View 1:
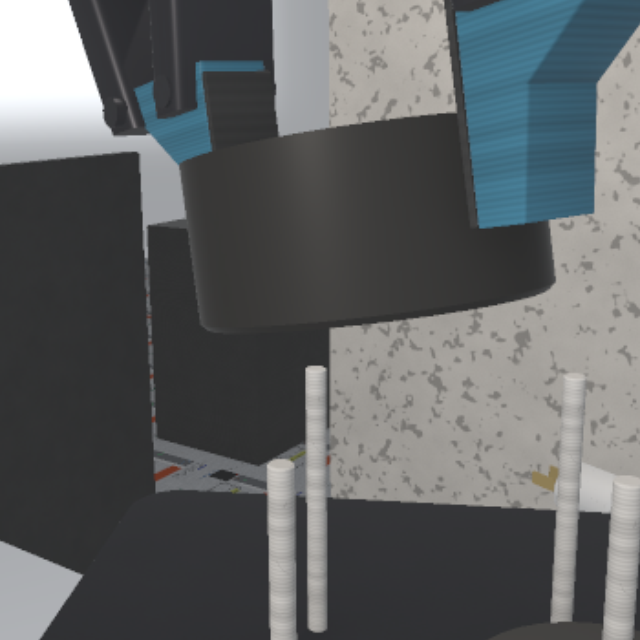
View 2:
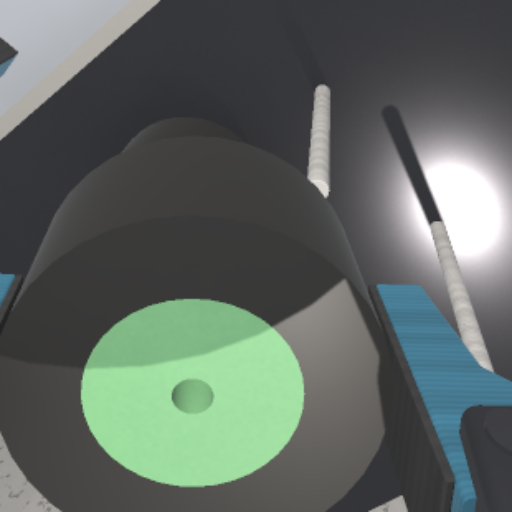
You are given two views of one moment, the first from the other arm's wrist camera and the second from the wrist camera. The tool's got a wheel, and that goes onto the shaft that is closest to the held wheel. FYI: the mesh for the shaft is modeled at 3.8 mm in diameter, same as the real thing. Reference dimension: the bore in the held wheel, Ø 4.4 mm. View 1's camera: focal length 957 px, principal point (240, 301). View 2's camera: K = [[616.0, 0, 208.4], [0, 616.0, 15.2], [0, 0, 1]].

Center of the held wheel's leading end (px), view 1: (374, 306)
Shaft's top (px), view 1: (280, 463)
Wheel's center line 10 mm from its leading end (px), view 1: (363, 224)
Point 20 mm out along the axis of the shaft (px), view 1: (278, 322)
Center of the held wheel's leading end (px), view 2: (196, 277)
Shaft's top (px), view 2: (317, 190)
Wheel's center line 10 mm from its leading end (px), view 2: (194, 330)
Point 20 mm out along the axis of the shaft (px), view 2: (314, 259)
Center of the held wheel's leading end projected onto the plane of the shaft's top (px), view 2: (226, 192)
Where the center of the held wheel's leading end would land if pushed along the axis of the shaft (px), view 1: (372, 495)
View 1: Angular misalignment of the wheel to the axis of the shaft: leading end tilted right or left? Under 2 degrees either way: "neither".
Right
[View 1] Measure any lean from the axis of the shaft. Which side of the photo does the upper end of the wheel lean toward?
The left.
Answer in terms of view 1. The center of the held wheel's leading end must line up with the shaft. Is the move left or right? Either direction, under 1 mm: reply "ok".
Left
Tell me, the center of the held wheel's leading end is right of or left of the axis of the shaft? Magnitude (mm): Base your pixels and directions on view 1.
Right, 12.1 mm
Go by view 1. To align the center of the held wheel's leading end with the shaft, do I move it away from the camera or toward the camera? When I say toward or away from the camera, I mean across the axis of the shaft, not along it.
Away
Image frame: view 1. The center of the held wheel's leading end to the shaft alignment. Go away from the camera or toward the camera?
Away
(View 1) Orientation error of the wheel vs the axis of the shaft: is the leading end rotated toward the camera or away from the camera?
Toward
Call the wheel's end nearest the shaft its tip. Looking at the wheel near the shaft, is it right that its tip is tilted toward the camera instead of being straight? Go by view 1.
Yes
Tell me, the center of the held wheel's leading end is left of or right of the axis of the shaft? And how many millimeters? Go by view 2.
Left, 15.2 mm
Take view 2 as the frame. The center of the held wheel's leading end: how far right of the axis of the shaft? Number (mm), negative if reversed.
-15.2
